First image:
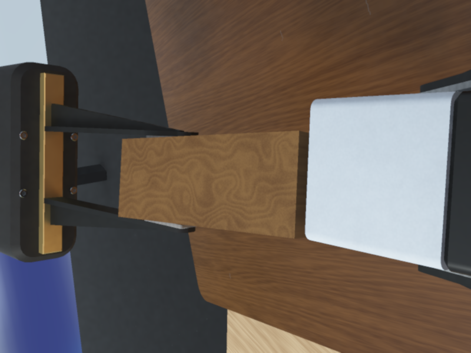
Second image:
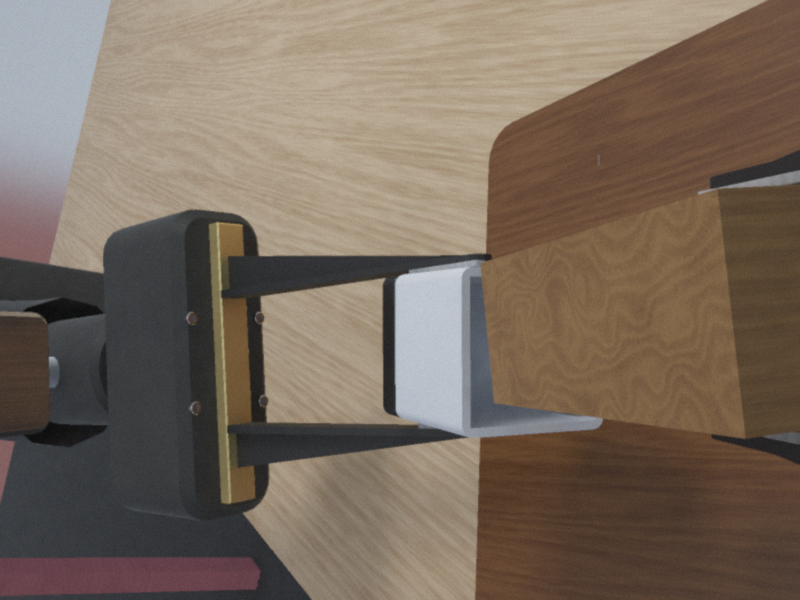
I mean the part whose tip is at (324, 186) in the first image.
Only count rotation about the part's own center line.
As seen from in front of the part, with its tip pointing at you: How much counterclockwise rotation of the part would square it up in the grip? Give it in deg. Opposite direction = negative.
5
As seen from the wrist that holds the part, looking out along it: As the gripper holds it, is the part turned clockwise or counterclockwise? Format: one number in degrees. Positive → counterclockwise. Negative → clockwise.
5
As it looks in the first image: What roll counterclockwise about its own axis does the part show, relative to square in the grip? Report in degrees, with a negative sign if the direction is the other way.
-5
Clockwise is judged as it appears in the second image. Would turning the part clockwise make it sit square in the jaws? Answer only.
Yes
